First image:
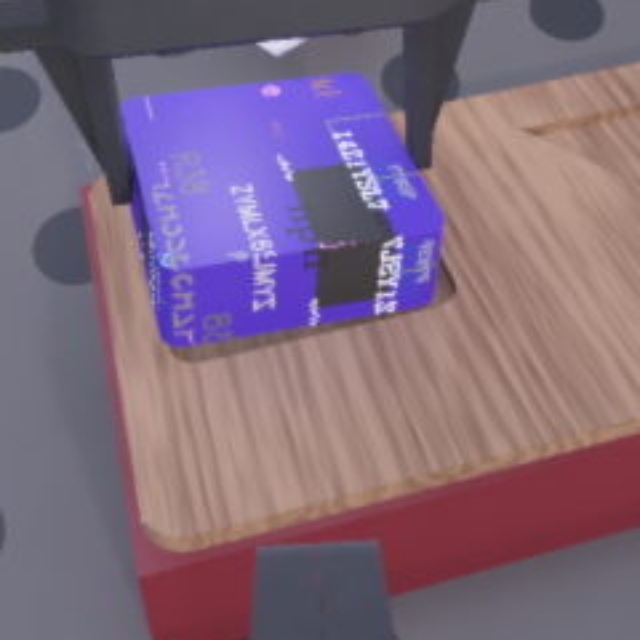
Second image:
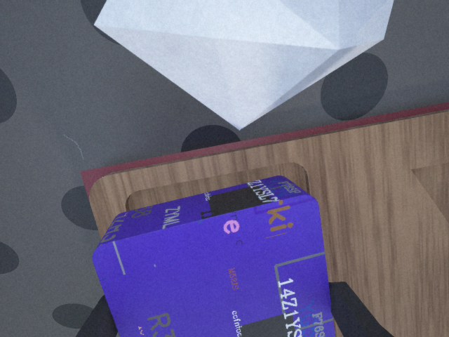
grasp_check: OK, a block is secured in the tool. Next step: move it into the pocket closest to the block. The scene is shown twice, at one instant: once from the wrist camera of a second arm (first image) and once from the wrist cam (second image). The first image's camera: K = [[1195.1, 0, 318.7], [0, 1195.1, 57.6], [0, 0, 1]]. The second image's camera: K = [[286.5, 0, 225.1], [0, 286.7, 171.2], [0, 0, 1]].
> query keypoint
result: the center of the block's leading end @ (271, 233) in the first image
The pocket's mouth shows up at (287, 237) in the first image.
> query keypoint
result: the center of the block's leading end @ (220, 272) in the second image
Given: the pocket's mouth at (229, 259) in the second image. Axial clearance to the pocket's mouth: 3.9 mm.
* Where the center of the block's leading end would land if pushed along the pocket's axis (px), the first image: (272, 246)
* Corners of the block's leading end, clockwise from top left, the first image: (121, 171), (356, 140), (439, 303), (163, 350)

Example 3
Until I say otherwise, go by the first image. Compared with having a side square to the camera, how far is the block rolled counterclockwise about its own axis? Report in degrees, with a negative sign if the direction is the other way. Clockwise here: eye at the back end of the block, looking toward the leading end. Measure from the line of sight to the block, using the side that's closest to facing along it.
15.3
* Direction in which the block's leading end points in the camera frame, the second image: [-0.14, -0.23, 0.96]

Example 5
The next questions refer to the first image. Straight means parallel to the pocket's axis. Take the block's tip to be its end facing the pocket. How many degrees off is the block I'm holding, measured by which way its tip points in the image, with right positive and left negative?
-6.3°

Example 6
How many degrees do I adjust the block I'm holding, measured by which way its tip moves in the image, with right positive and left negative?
6.3°
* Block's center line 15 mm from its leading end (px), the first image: (273, 181)

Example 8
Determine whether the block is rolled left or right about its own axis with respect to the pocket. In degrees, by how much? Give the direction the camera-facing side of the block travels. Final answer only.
1.1° right

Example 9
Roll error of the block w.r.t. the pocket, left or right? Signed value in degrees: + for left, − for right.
-1.1
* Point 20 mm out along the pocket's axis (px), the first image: (280, 168)

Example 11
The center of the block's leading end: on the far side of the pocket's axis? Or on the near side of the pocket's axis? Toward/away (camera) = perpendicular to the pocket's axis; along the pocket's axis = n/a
Near side

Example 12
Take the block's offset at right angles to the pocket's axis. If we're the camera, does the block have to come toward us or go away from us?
away from us
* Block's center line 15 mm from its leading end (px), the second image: (226, 301)
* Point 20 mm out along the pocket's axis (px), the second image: (232, 296)
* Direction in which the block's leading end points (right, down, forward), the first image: [-0.05, 0.84, 0.54]

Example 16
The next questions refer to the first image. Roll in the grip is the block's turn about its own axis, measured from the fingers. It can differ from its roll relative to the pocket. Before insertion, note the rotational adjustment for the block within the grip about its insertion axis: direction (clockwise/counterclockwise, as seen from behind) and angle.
Clockwise, 9.1°

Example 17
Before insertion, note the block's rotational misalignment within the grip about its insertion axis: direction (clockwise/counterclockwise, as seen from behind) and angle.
Counterclockwise, 9.1°
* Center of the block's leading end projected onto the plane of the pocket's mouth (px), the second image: (220, 266)

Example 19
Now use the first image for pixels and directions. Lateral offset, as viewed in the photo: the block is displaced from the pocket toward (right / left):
Left

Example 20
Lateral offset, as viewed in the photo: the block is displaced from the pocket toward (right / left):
Left

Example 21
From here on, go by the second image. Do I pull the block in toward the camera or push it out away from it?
Pull it in toward the camera, 2.4 mm.
